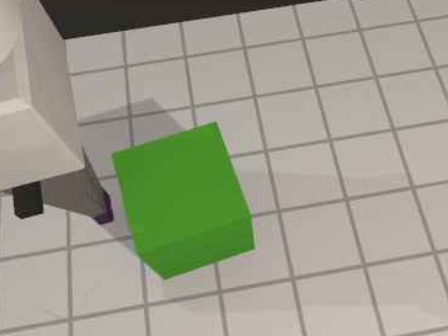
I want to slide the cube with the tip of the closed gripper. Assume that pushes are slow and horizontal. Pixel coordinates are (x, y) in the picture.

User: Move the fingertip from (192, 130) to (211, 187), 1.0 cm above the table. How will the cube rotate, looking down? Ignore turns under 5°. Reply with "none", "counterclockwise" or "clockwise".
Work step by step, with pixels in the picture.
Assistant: In the picture, it goes mostly down.
The center of mass is at (188, 205). Projected to the push's height, it's at (194, 216).
The push's line passes right of the center of mass.
Pushing down, right of the center of mass, turns it clockwise.
Answer: clockwise
